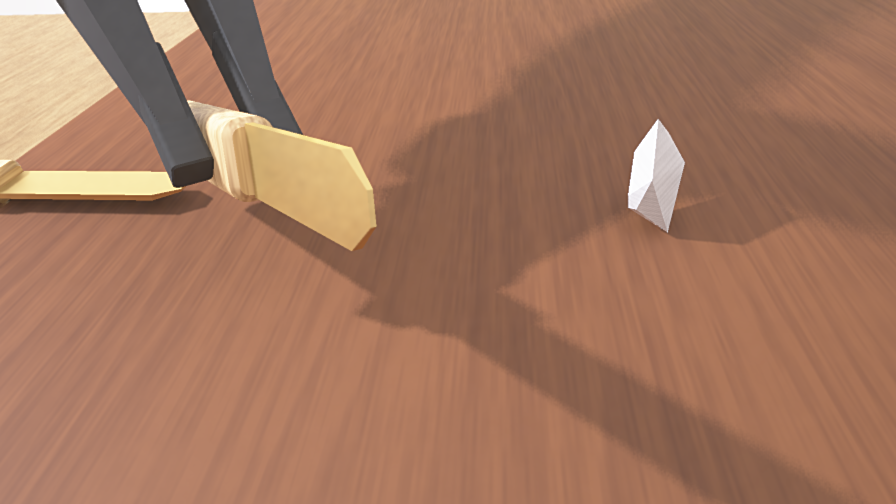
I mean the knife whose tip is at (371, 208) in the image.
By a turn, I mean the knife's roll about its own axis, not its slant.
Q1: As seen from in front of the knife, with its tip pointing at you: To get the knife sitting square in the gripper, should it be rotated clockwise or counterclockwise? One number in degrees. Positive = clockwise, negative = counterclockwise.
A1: -7

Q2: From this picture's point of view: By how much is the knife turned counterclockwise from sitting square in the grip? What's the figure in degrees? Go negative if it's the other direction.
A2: -7

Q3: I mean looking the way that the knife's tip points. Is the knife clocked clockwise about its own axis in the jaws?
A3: No
